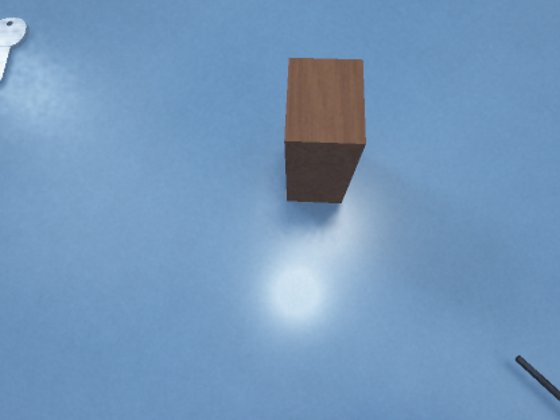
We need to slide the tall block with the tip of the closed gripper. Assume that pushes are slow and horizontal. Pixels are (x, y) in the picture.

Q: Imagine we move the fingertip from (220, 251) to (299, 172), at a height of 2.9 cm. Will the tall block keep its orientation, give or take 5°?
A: Yes
